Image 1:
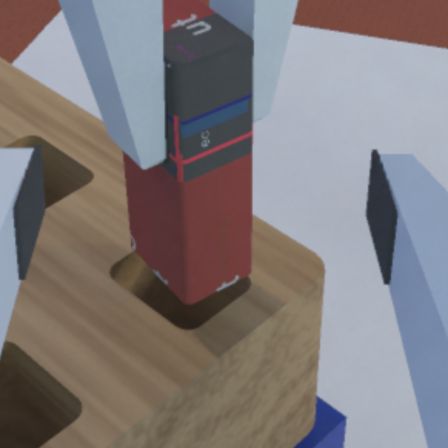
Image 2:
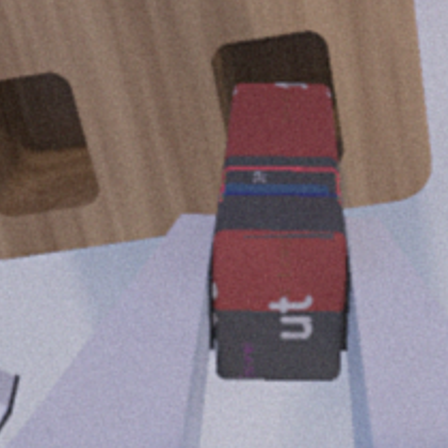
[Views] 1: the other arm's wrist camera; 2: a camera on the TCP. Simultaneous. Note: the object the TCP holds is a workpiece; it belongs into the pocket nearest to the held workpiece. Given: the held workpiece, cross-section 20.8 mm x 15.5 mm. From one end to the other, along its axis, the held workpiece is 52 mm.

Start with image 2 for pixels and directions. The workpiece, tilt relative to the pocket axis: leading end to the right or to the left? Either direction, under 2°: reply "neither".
neither
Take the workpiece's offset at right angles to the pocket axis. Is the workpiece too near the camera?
No
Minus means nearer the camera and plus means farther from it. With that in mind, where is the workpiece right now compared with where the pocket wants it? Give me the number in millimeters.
+3.5 mm
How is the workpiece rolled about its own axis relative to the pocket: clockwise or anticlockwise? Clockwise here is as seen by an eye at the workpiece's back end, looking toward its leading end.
clockwise
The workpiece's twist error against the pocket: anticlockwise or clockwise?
The twist error is clockwise.
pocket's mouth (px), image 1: (179,277)
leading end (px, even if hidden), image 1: (190,260)
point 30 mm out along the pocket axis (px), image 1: (173,158)
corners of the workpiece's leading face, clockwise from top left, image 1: (132,246), (192,218), (250,273), (187,305)
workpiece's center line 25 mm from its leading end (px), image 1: (186,157)
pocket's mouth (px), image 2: (279,107)
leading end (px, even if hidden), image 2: (281,143)
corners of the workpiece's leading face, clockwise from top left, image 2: (237,85), (327,87), (323,198), (237,197)
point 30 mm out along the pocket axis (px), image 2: (277,182)
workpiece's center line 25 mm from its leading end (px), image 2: (280,211)
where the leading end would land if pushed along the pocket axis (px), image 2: (281,127)
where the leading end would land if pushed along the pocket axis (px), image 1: (191,286)
